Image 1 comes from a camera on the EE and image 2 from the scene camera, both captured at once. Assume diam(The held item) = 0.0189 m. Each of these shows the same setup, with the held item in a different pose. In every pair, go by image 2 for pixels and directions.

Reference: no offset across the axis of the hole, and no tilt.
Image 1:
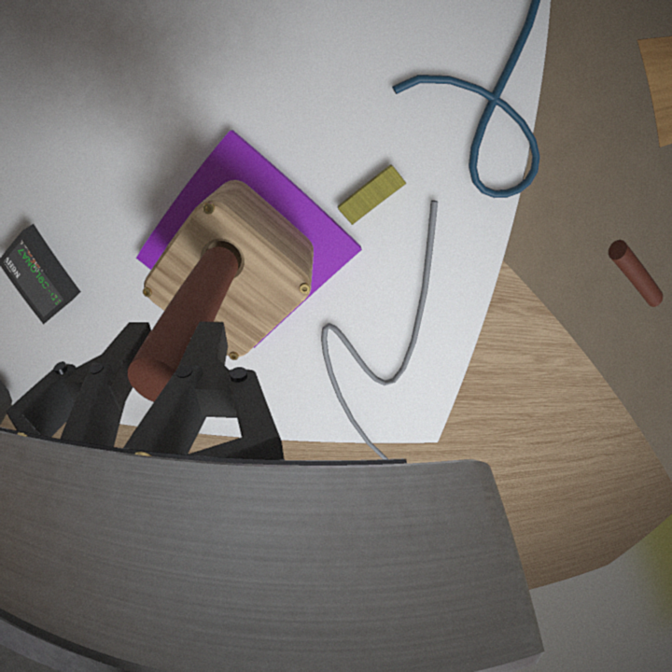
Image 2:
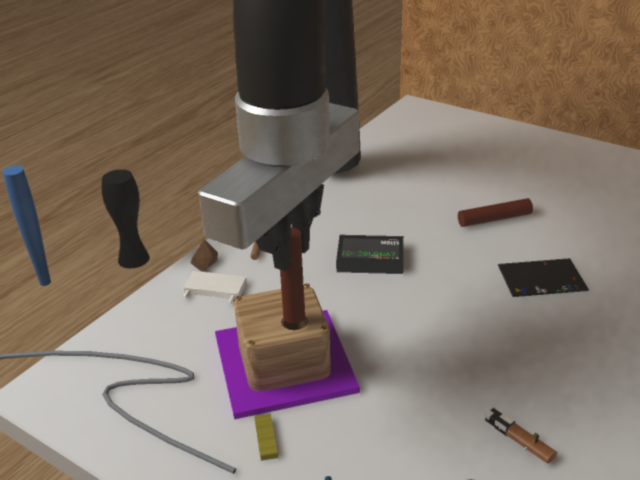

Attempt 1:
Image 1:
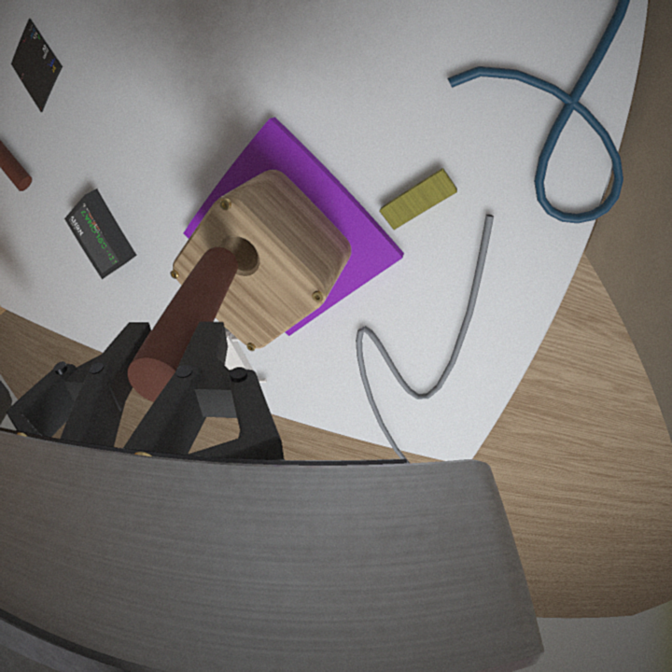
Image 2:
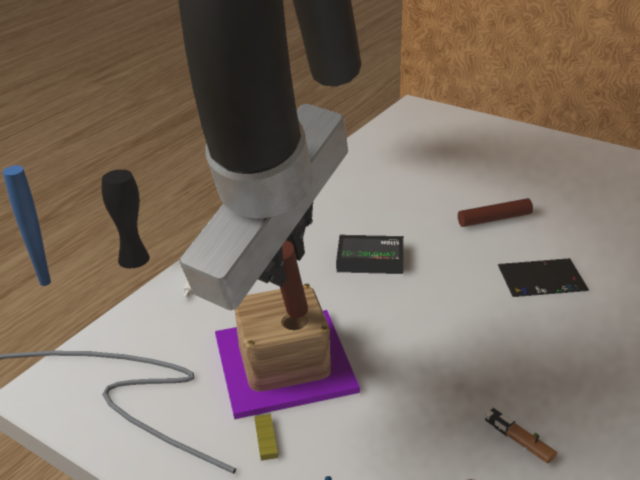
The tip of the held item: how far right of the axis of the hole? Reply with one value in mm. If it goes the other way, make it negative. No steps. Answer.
+3
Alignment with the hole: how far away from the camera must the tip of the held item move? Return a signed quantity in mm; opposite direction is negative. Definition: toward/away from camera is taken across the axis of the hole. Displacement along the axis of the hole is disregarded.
-6
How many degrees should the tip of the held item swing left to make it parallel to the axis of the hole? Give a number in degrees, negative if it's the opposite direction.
+6
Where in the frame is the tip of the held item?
(297, 308)
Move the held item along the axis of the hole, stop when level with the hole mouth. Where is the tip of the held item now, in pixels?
(297, 316)

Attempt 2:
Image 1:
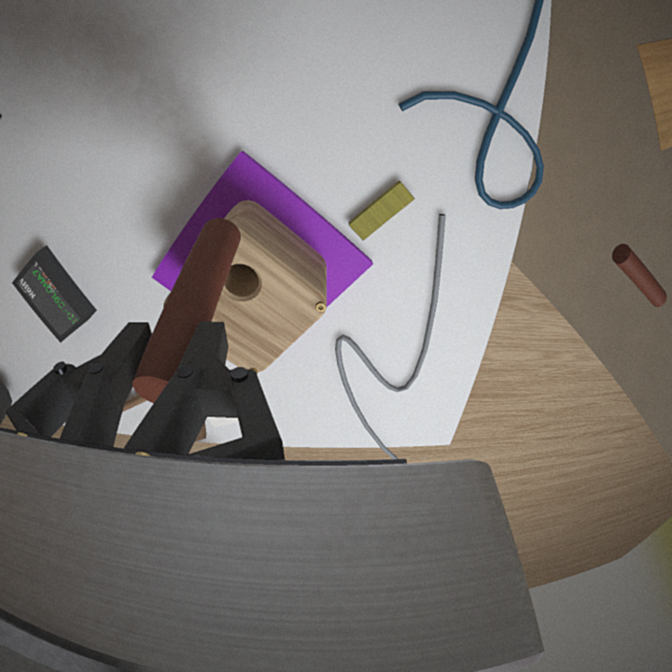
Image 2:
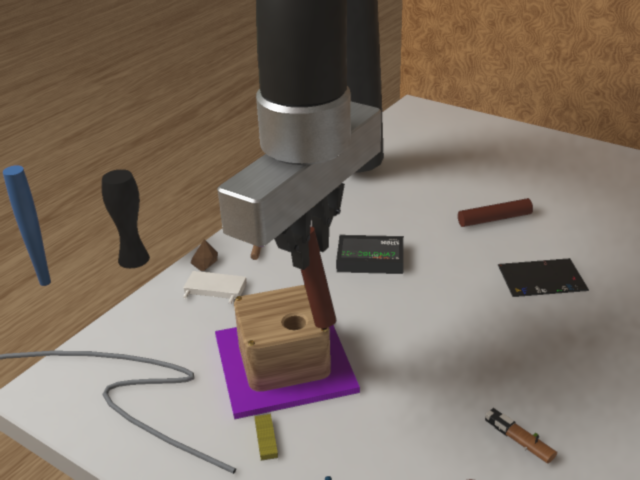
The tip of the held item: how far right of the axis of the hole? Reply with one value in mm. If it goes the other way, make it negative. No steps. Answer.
+26
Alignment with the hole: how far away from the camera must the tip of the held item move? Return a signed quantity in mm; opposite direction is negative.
+14
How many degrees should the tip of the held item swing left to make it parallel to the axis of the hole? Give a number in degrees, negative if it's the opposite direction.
+10
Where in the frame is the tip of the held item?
(325, 322)
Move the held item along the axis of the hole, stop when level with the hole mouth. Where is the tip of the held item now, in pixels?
(326, 330)

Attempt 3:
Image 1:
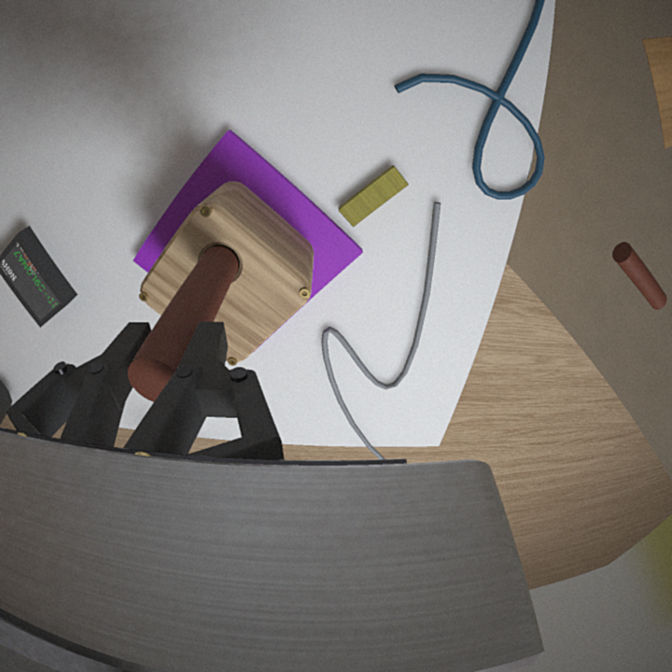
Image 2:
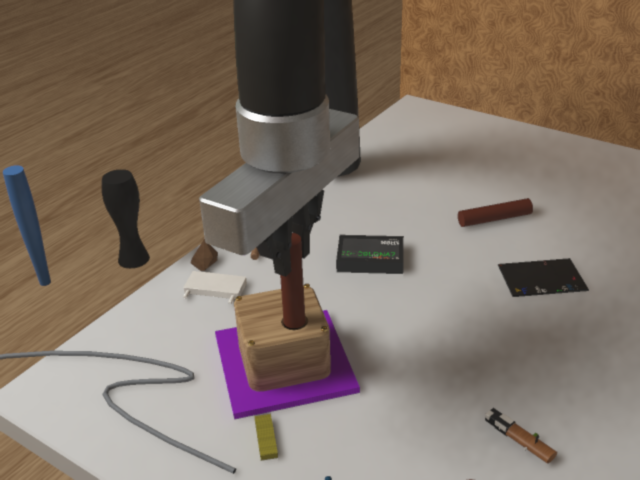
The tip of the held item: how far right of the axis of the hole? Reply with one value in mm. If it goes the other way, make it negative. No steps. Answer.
0
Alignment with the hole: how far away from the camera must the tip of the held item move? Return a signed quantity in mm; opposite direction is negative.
0
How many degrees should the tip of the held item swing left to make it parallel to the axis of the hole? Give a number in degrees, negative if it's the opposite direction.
0
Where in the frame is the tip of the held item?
(294, 320)
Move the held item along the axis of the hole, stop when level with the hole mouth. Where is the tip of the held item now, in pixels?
(294, 321)
